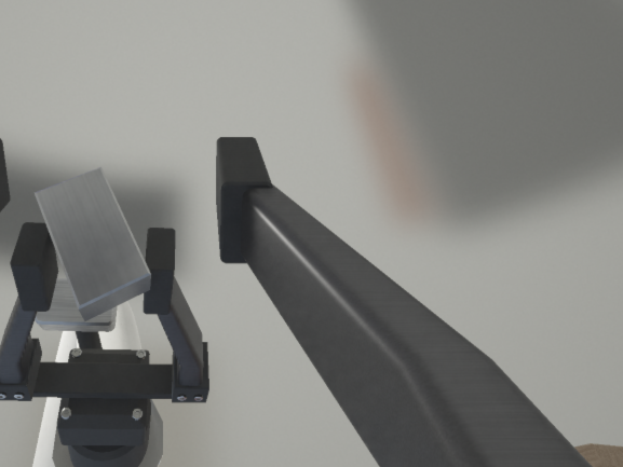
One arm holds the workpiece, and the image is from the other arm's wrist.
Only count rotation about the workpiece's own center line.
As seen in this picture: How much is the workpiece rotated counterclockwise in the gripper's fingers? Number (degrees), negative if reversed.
28
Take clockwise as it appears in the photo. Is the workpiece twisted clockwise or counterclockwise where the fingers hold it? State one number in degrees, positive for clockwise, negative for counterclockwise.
-28
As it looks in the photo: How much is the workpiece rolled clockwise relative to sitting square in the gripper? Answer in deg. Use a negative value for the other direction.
-28
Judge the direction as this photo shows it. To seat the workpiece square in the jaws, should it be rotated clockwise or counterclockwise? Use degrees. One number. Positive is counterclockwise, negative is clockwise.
-28
